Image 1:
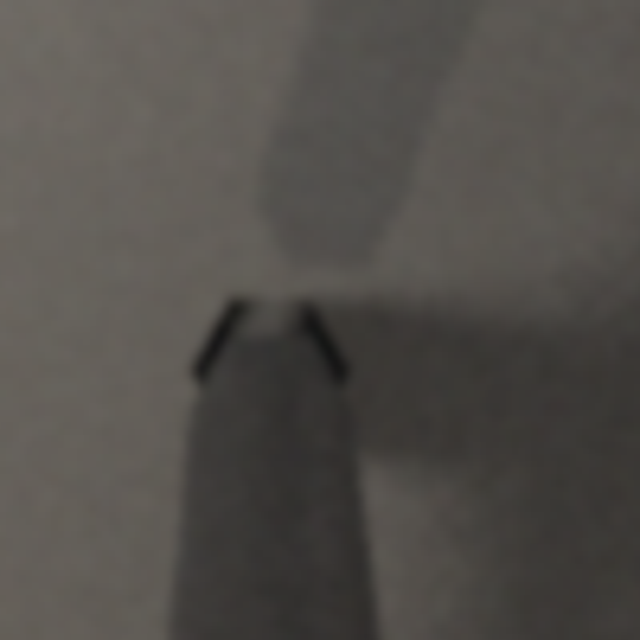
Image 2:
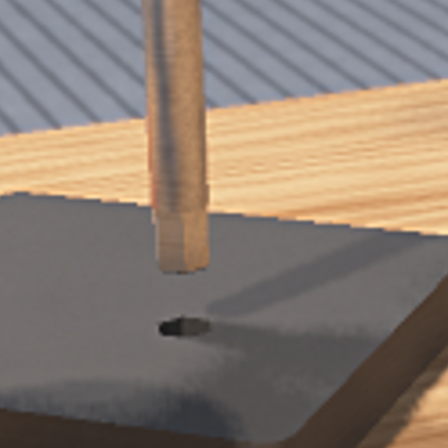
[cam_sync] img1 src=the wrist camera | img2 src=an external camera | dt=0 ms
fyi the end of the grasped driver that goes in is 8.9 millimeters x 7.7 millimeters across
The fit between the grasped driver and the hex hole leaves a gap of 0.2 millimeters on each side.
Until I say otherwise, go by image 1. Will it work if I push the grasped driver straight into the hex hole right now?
Yes. It's lined up and straight, so slide it straight in.
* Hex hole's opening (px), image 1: (270, 371)
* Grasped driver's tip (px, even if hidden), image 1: (270, 410)
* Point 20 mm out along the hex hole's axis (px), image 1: (271, 460)
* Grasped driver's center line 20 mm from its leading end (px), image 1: (272, 511)
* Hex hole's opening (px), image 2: (185, 327)
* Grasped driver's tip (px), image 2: (182, 266)
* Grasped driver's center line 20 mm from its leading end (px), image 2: (177, 140)
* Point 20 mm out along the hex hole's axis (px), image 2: (179, 203)
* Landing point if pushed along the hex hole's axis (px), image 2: (185, 327)
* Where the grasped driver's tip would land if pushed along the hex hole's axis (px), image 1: (270, 369)
